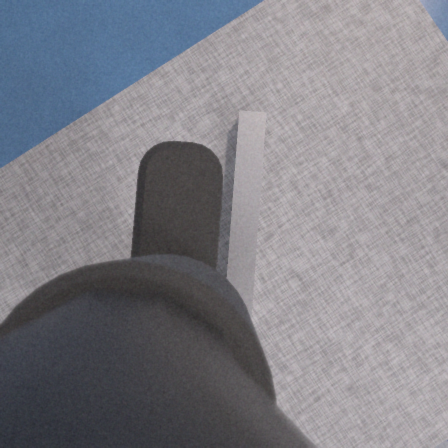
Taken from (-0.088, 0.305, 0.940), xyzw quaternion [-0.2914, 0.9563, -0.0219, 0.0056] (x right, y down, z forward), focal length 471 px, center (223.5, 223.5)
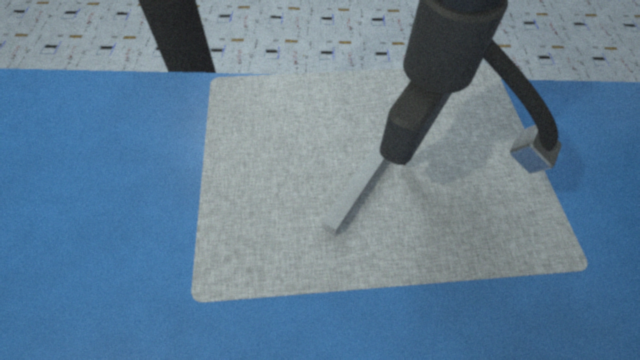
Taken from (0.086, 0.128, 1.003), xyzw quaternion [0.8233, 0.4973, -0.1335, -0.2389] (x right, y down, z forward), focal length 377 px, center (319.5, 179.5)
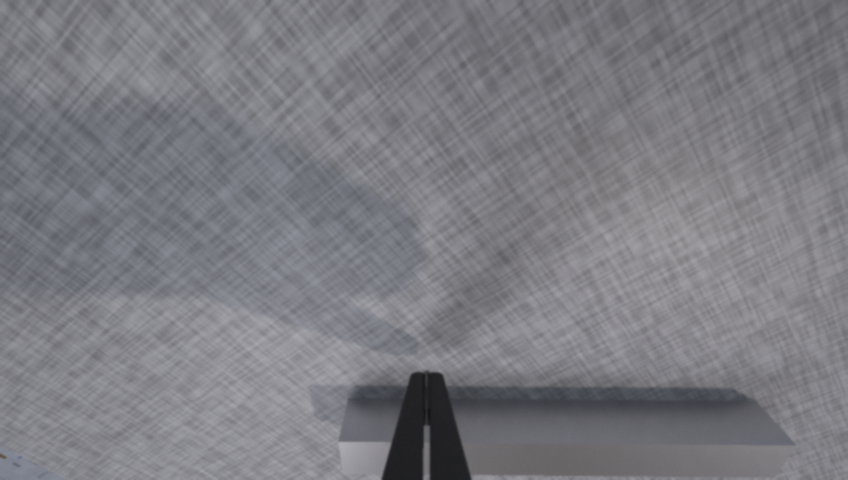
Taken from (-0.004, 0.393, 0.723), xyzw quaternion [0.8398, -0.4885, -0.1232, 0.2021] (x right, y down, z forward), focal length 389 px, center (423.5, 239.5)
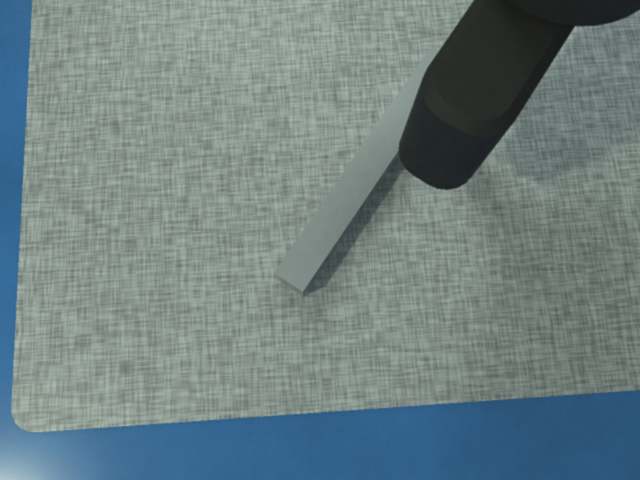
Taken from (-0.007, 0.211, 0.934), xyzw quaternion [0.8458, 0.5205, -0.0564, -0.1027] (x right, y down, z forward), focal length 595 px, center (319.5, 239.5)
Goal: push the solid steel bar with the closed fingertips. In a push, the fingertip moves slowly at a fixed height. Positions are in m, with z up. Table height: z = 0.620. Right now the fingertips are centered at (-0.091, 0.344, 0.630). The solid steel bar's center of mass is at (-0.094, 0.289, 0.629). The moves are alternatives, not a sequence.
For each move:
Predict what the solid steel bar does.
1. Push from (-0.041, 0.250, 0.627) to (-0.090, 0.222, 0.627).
It slides, and turns clockwise by about 25° (seen from above).
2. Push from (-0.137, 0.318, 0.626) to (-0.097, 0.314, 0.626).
It slides, and turns clockwise by about 15° (seen from above).
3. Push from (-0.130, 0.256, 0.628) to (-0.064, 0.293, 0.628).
It slides, and turns counterclockwise by about 30° (seen from above).
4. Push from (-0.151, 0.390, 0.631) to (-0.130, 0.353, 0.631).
It slides along with almost no turn.
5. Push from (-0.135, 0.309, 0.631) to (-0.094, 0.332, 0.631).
It slides, and turns clockwise by about 25° (seen from above).
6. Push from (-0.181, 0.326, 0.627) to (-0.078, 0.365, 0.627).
It slides, and turns clockwise by about 35° (seen from above).
